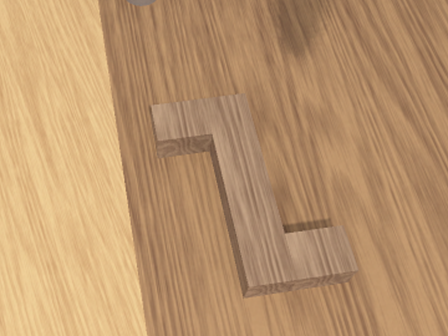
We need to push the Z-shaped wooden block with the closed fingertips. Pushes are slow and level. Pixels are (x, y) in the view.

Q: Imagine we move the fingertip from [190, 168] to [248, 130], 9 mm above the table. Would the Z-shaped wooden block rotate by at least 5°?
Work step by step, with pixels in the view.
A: In the view, it goes mostly right.
The center of mass is at [244, 189].
The push's line passes above the center of mass.
Pushing right, above the center of mass, turns it clockwise.
Answer: Yes
